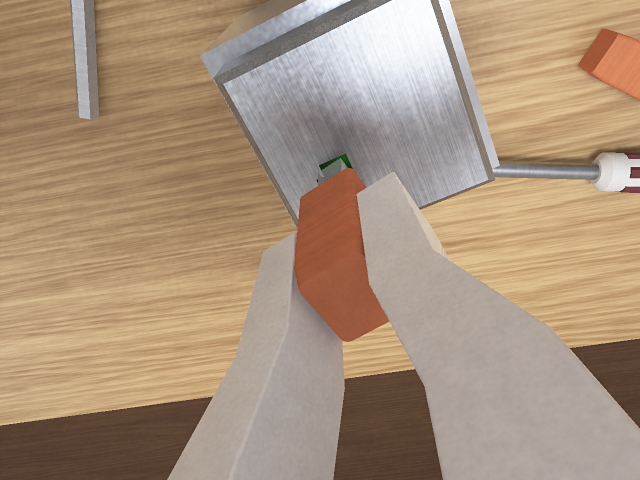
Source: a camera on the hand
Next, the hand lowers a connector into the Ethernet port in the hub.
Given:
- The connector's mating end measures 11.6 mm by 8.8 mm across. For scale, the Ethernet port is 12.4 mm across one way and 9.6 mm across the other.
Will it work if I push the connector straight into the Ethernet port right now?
No. Turn the connector 10° clockwise, as seen from its back end. Then slide it straight in.
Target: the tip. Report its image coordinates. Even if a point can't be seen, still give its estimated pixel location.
[342, 182]
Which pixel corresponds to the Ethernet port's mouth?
[342, 180]
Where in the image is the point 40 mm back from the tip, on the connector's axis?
[349, 272]
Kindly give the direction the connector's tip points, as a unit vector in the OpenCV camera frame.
[0.00, -0.50, 0.86]
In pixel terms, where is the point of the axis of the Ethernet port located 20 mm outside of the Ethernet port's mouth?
[345, 218]
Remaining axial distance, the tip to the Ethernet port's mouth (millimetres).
1.7 mm
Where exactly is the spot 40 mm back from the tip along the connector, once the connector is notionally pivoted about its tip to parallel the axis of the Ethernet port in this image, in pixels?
[350, 274]
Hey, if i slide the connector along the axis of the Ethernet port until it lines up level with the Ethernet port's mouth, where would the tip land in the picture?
[342, 179]
